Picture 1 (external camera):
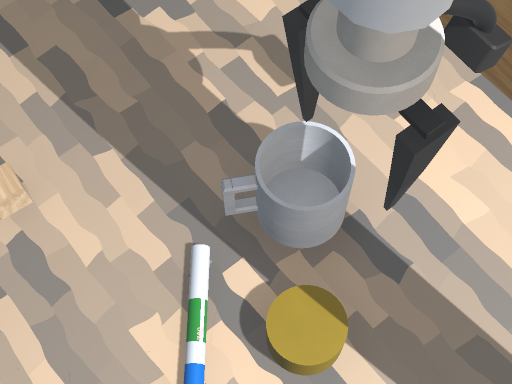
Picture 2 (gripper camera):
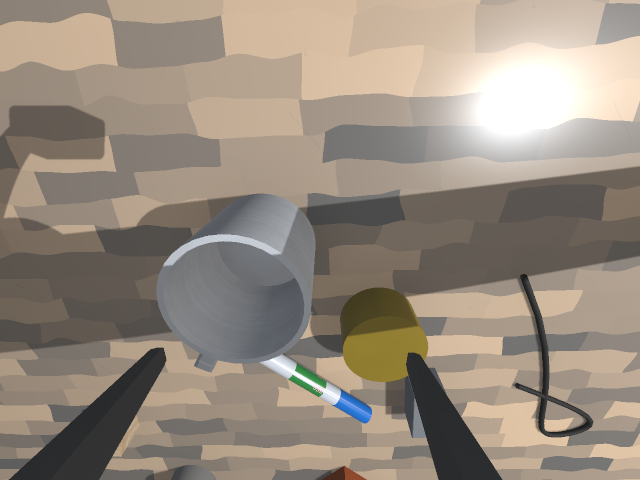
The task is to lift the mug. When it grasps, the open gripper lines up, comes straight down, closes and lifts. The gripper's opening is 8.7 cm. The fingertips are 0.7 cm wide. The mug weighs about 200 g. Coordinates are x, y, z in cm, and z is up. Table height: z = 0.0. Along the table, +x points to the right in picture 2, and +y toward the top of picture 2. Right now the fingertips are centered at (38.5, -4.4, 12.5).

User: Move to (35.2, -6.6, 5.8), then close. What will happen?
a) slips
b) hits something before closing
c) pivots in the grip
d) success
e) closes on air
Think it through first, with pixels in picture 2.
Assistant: Open fingertips: (176, 298) and (319, 301)
Their height above the table: 5.8 cm
Way in: clear.
The fingers overlap it by 2.4 cm from their tips.
Width at the pads: 7.6 cm
Once gripped, the pads press on it about 10° from head-on.
Weight: about 200 g
Center of mass: (251, 270), 0.8 cm horizontally from the middle of where it's gripped
The pads can hold that.
Answer: d

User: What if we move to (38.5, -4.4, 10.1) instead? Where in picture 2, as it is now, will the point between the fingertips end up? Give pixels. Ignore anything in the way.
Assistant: (292, 314)

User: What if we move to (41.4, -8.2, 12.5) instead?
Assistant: (361, 428)

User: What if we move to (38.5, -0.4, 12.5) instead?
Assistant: (279, 256)

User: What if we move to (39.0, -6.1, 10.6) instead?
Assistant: (304, 353)

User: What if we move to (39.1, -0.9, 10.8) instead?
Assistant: (302, 249)

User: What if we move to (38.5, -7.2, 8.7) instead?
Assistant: (297, 342)

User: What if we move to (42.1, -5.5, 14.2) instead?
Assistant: (393, 427)

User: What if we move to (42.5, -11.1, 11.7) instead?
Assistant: (379, 453)
